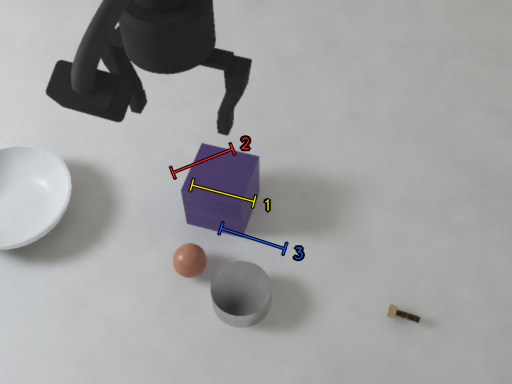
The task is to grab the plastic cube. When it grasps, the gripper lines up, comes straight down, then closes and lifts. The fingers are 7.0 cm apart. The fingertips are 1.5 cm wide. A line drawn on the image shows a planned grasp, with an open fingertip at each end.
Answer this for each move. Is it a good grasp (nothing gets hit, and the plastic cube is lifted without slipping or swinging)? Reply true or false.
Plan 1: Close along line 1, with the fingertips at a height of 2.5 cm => true
